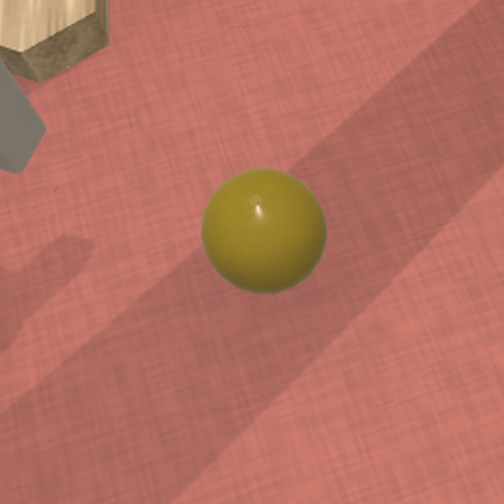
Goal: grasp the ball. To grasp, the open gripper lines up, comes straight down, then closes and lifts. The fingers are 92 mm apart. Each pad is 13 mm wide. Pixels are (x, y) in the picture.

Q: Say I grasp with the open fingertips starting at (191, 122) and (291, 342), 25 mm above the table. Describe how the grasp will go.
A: It's held firmly, and lifts cleanly.
